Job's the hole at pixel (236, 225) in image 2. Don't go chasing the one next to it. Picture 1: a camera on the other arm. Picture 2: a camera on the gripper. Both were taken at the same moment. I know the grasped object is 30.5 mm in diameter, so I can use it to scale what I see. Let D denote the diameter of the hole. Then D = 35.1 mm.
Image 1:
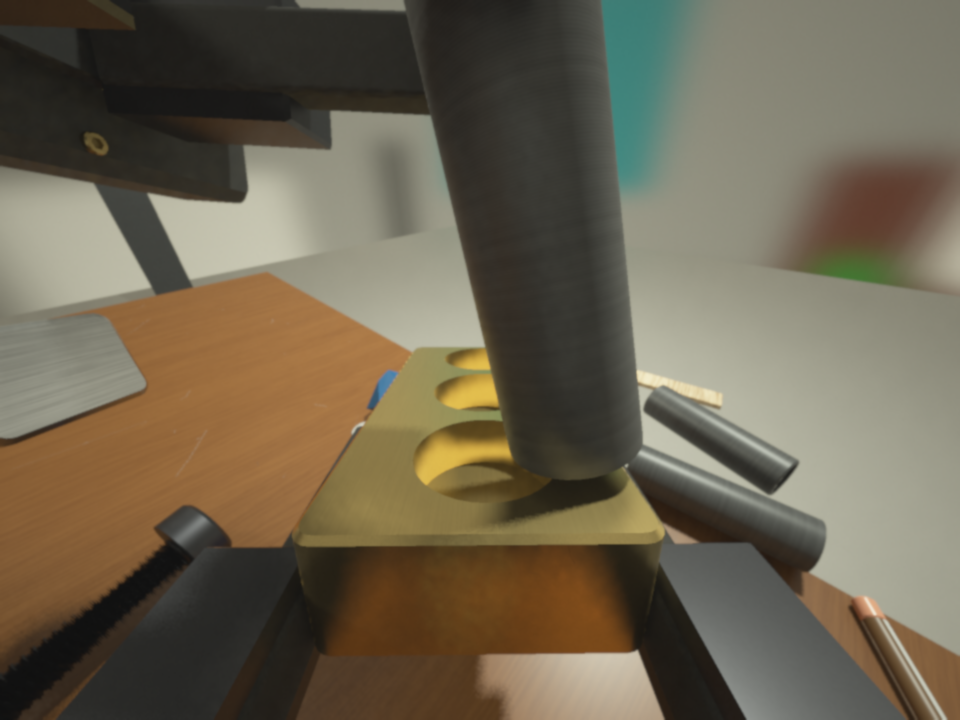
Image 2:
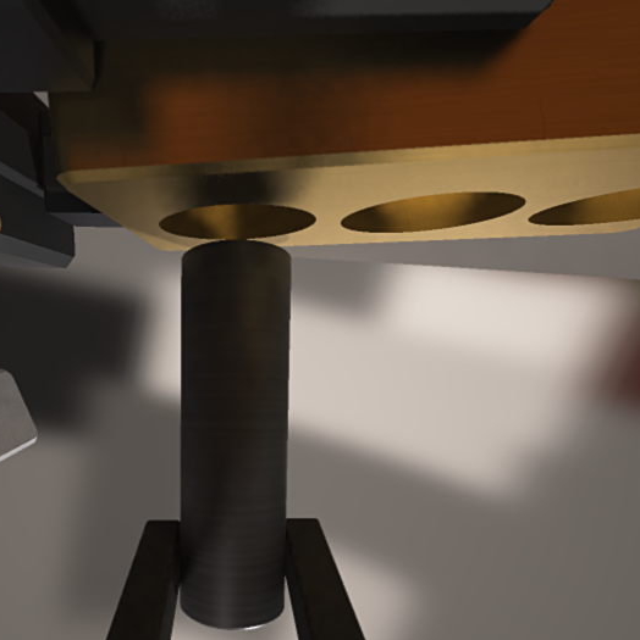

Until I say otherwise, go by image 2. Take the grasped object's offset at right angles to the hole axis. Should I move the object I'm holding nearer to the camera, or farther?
I should move it nearer.
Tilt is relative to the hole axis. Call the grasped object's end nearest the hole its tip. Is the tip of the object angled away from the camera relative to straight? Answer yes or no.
yes
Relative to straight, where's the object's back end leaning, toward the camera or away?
It's leaning toward the camera.
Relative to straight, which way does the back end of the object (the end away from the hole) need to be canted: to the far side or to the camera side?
Far side
